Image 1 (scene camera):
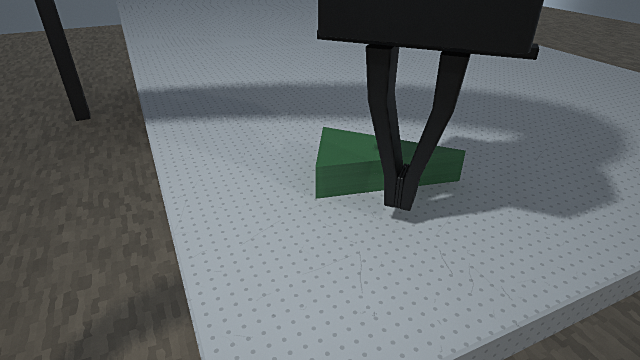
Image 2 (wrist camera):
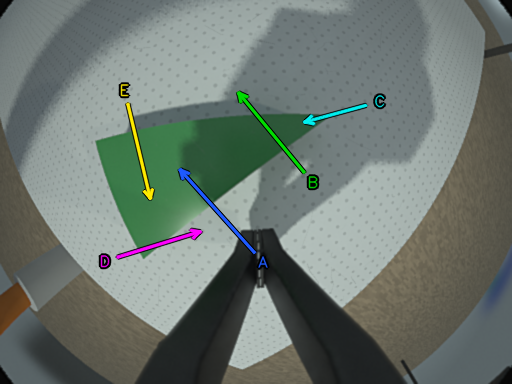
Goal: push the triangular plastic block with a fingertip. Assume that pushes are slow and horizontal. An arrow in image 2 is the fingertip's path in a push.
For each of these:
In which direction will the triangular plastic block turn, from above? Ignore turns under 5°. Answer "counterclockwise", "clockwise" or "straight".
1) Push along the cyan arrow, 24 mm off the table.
straight
